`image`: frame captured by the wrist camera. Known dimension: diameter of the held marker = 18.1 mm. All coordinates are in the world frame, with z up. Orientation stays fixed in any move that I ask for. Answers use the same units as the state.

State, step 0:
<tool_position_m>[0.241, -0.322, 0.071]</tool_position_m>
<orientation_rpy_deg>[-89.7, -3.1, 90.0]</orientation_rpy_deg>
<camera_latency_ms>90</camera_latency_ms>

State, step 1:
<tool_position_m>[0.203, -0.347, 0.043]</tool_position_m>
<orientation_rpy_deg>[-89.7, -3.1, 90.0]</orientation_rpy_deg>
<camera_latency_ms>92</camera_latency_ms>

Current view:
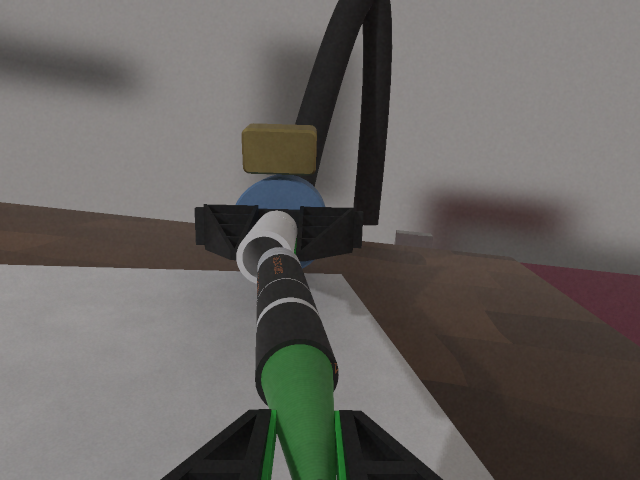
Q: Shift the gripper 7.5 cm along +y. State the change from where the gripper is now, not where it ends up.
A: [0.000, 0.075, 0.000]

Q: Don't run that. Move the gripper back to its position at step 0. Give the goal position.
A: [0.241, -0.322, 0.071]
